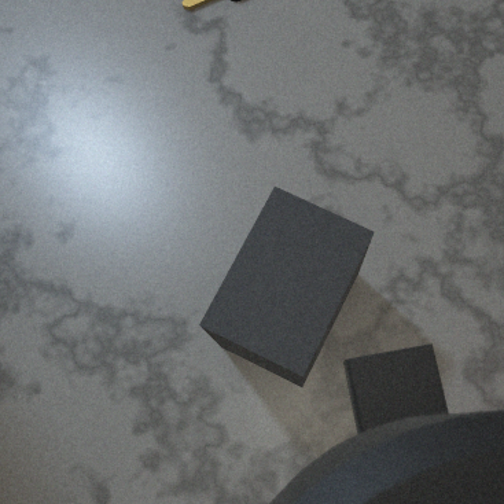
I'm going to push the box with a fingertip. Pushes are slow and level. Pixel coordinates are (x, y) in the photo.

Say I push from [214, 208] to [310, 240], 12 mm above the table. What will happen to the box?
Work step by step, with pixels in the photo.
In the photo, it goes mostly right.
The center of mass is at [289, 296]. Projected to the push's height, it's at [290, 305].
The push's line passes above the center of mass.
Pushing right, above the center of mass, turns it clockwise.
Answer: It slides, and turns clockwise by about 35° (seen from above).
